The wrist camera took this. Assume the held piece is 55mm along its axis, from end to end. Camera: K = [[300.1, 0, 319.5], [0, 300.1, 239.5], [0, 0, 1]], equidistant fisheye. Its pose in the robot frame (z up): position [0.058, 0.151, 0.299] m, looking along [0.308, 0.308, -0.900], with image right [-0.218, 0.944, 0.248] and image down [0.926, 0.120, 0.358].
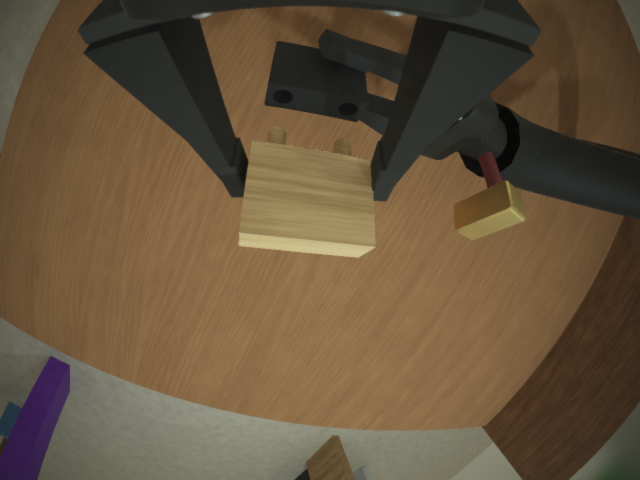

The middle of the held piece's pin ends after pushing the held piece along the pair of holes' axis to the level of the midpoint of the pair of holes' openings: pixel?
(311, 115)
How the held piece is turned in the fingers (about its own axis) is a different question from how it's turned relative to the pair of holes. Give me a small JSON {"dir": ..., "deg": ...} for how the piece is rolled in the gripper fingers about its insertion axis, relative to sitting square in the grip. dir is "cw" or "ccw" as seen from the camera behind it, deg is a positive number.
{"dir": "cw", "deg": 15}
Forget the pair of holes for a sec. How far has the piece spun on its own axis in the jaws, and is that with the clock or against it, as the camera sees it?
15 degrees with the clock
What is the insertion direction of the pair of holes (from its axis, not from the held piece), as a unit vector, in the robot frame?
[-0.80, 0.00, -0.60]
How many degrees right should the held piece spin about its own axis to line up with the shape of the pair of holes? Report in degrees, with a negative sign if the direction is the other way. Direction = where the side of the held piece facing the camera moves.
0
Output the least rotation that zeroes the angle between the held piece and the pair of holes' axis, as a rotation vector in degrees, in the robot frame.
[0, 0, 0]
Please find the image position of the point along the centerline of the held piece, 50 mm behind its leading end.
(306, 234)
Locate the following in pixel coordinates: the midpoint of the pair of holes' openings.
(316, 102)
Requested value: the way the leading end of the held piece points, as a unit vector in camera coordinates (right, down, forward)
[0.02, -0.95, 0.30]
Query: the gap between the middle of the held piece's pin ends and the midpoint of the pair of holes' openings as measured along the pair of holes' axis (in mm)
14.2 mm
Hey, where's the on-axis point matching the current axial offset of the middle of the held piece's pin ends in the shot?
(315, 124)
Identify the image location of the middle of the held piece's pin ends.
(310, 137)
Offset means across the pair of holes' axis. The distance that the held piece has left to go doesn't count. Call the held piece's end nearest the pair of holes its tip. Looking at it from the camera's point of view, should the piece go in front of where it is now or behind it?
front
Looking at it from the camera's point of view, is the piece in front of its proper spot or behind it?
behind
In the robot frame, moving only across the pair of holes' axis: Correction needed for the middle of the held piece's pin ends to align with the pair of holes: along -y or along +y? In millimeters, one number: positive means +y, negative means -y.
-1.0
